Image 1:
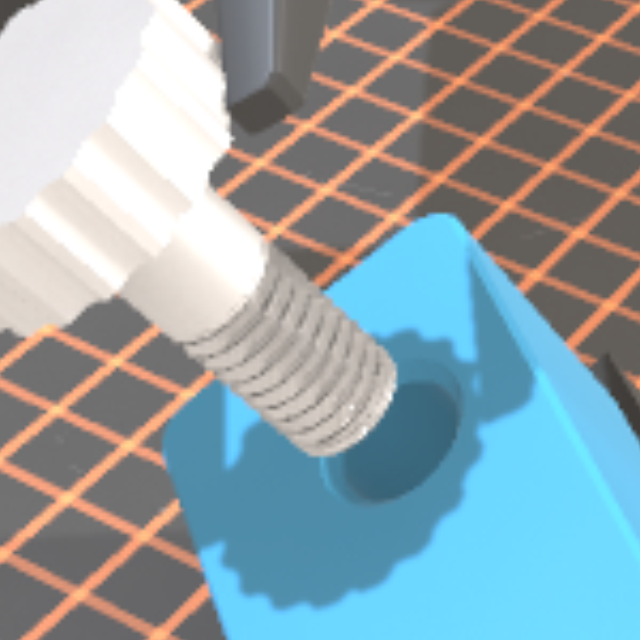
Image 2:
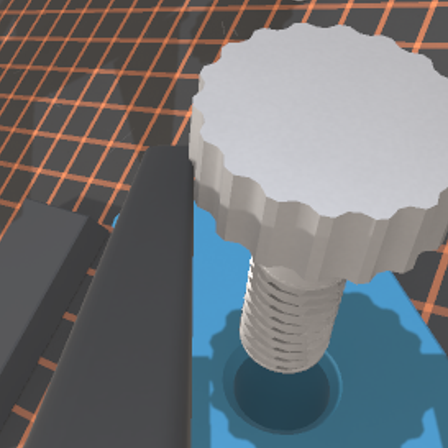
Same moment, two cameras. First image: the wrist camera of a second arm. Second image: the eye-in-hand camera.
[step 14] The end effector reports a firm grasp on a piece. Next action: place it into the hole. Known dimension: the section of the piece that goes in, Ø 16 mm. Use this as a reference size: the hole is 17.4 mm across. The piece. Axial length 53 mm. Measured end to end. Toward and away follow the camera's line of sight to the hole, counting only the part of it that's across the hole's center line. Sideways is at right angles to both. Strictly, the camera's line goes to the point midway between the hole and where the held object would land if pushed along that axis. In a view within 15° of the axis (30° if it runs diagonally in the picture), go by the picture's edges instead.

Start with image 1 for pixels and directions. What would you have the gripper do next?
Tilt the piece's rear end 7° toward the viewer, pivoting on its leading end. Shift the piece 1.2 mm toward the top of the picture and 2.1 mm away from the viewer. Then push it straight in.
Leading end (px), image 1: x=347, y=404
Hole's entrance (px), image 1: x=390, y=432
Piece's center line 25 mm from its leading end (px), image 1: x=206, y=278
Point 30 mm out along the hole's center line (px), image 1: x=244, y=294
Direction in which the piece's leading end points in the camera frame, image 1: [0.59, 0.45, 0.67]
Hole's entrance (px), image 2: x=282, y=380
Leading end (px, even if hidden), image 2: x=283, y=334
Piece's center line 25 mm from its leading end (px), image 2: x=304, y=243
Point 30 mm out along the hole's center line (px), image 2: x=291, y=264
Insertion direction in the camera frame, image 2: [0.00, 0.81, 0.59]
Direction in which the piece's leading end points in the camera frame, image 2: [-0.08, 0.75, 0.66]
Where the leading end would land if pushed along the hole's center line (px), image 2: x=280, y=369
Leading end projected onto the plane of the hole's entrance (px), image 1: x=392, y=446
